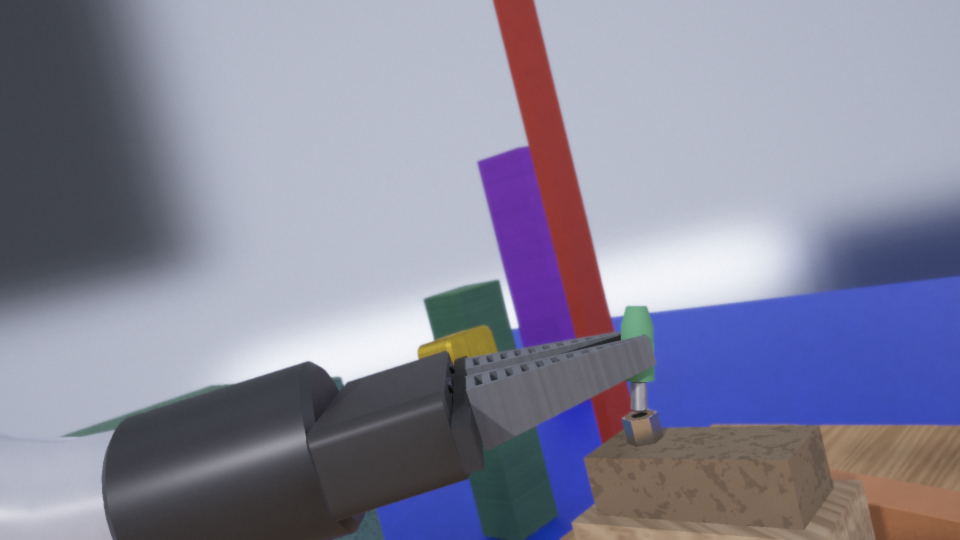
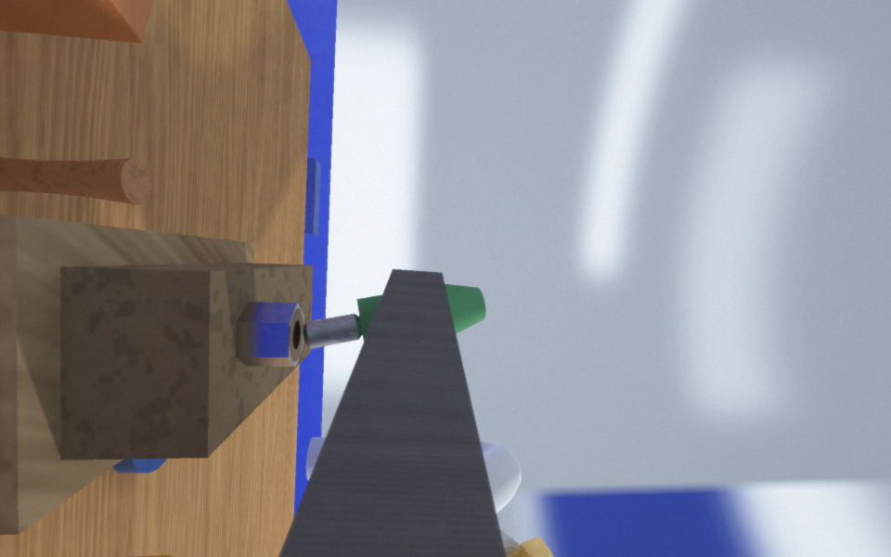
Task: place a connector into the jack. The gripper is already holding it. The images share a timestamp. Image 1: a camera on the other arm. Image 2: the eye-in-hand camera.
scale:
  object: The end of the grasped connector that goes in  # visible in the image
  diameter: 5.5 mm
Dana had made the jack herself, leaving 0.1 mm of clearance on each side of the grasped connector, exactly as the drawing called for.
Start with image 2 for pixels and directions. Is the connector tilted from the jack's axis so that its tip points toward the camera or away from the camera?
toward
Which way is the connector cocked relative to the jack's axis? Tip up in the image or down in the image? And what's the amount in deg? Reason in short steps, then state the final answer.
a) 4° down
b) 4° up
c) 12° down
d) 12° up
Tip at [305, 336]
30 mm back along its center line: [449, 309]
If it were straight, that would be at [454, 338]
The difference has a component of 29.6 px up in the image
At about 4.76 px/mm, that's 29.6 / 4.76 = 6.2 mm
Its tail end leans asin(6.2 / 30) = 12° that way, so its tip points down in the image
So: c
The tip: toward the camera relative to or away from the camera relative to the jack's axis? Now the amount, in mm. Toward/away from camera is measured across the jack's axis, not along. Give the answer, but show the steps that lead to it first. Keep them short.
Image 2: tip at [305, 336], jack at [296, 334]
Image 1: tip at [639, 411], jack at [639, 415]
Let g be the gap along the axis, d the offset away from image 2's camera, and s the offset downward in image 2
s ≈ 0.2 mm
In image 2 it looks 1.6 mm out along the axis: 0.97 g + 0.24 d = 1.6
In image 1 it looks 0.3 mm across the axis (right is positive): 0.72 d - 0.69 s = 0.3
Solving: g = 1.5 mm, d = 0.6 mm
So: away, 0.6 mm
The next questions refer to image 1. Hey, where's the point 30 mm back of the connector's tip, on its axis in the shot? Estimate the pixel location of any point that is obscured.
[636, 325]
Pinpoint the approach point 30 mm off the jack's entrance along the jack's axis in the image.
[619, 332]
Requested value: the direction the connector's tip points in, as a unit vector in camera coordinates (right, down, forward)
[0.03, 1.00, -0.01]
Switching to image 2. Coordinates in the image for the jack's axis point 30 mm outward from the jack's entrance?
[448, 337]
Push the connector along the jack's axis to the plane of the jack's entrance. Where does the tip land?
[297, 335]
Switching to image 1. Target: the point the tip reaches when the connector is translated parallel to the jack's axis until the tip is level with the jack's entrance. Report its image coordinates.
[640, 415]
